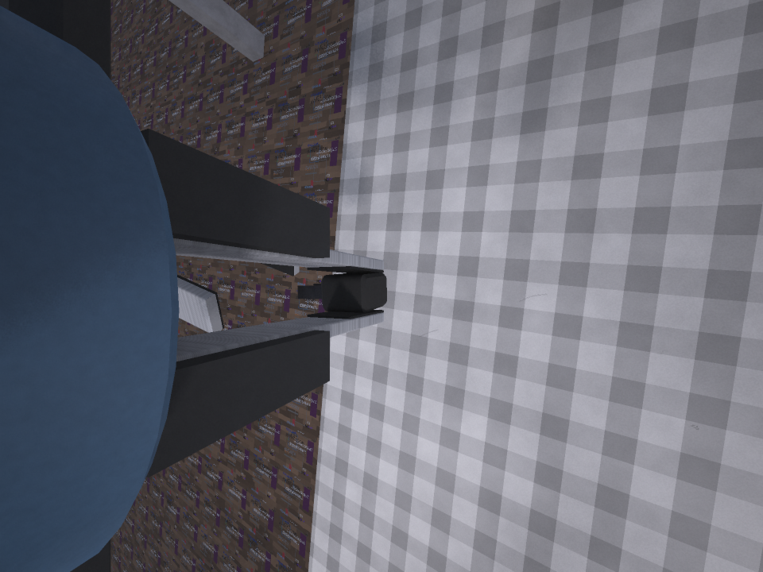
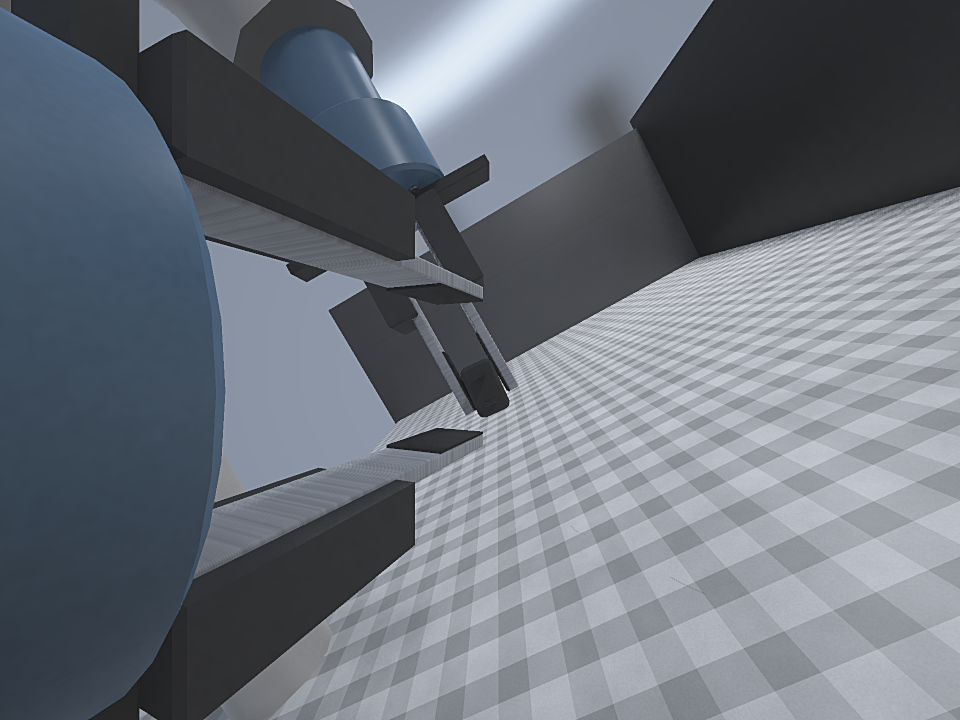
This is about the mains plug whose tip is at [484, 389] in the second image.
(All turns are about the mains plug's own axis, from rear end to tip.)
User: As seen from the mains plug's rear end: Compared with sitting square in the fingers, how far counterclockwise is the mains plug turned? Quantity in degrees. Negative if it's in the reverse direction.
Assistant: 4.7
